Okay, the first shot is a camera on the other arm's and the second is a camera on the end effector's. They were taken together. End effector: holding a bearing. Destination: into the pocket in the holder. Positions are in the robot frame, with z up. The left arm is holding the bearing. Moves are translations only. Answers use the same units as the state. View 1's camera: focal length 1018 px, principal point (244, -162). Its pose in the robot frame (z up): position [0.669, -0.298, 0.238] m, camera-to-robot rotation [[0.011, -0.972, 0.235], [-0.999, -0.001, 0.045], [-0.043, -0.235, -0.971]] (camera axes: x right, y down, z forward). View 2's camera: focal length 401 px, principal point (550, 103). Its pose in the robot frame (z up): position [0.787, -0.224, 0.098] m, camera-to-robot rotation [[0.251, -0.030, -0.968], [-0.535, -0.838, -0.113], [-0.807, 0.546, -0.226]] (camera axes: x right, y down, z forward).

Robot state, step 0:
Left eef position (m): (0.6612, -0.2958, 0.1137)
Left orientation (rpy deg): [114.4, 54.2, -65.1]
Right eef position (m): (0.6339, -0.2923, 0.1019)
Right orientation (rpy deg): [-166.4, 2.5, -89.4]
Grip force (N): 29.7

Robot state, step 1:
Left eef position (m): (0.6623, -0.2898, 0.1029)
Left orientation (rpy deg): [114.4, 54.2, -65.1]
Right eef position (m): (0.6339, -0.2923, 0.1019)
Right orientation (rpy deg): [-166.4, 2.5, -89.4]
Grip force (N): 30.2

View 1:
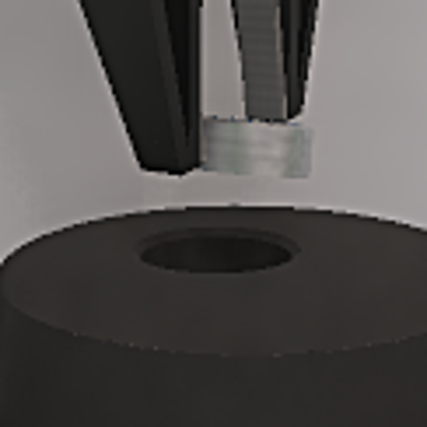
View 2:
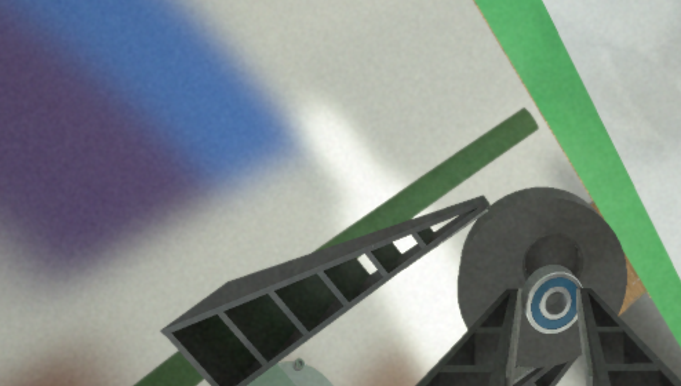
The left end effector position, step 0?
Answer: (0.6612, -0.2958, 0.1137)

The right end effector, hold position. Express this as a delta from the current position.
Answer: (0.0000, 0.0000, 0.0000)
